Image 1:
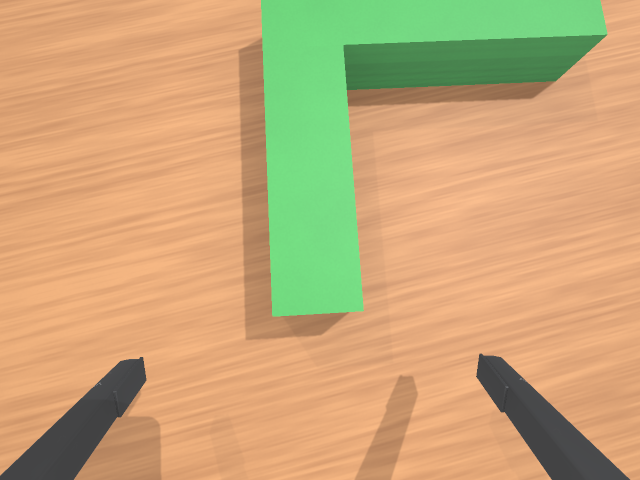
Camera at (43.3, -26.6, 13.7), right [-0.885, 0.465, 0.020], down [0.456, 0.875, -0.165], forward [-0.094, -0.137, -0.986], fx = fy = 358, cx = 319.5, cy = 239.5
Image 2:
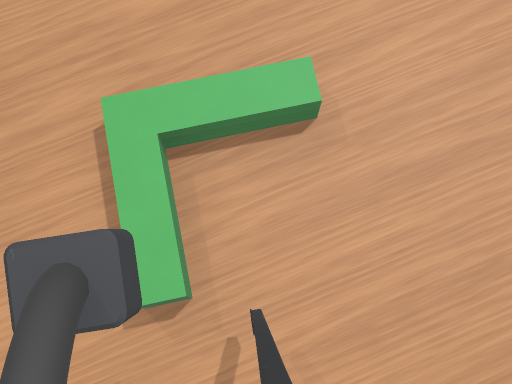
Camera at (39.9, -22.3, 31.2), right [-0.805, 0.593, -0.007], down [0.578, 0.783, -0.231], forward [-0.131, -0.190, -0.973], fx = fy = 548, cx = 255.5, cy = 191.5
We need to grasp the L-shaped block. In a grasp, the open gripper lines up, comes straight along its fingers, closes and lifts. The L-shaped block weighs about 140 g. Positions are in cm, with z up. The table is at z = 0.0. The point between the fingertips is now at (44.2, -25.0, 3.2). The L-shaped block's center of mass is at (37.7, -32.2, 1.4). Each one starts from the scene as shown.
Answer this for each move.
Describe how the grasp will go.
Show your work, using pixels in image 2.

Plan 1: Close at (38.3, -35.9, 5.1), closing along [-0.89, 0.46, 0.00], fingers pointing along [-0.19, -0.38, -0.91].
Open fingertips: (36, 99) and (216, 72)
Their height above the table: 5.1 cm
Way in: clear.
Between the pads: nothing. They close 2.5 cm short of it.
Answer: The fingers miss it, and close on air.

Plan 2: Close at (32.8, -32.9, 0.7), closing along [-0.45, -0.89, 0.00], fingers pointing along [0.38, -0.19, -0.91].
Open fingertips: (237, 33) and (264, 177)
Their height above the table: 0.7 cm
Way in: clear.
The fingers overlap it by 2.4 cm from their tips.
Width at the pads: 2.7 cm
Once gripped, the pads press on it head-on.
Weight: about 140 g
Center of mass: (187, 155)
The pads can hold that.
Answer: It's held firmly, and lifts cleanly.

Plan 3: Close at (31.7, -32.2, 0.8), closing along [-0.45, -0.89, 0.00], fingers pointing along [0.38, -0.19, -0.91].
Open fingertips: (259, 30) and (287, 175)
Their height above the table: 0.8 cm
Way in: clear.
The fingers overlap it by 2.2 cm from their tips.
Width at the pads: 2.7 cm
Once gripped, the pads press on it head-on.
Weight: about 140 g
Center of mass: (187, 155)
The pads can hold that.
Answer: It's held firmly, and lifts cleanly.

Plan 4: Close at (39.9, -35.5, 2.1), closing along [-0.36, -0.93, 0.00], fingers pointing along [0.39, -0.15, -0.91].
Open fingertips: (104, 54) and (138, 205)
Their height above the table: 2.1 cm
Way in: a finger hits the L-shaped block at (147, 201).
Answer: A finger hits the L-shaped block on the way in.

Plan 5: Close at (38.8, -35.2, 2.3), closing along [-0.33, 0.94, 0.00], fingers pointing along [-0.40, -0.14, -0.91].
Open fingertips: (73, 77) and (205, 165)
Their height above the table: 2.3 cm
Way in: clear.
The fingers overlap it by 0.7 cm from their tips.
Width at the pads: 4.3 cm
Once gripped, the pads press on it about 20° from head-on.
Weight: about 140 g
Center of mass: (187, 155)
The pads can hold that.
Answer: It's held firmly, and lifts cleanly.

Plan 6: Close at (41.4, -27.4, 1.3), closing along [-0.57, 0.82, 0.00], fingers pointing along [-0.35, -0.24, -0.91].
Open fingertips: (103, 235) and (262, 291)
Their height above the table: 1.3 cm
Way in: clear.
The fingers overlap it by 1.8 cm from their tips.
Width at the pads: 4.3 cm
Once gripped, the pads press on it about 10° from head-on.
Weight: about 140 g
Center of mass: (187, 155)
That's more twist than the pads can resist.
Answer: It swings in the fingers, since they grip too far from its center of mass.
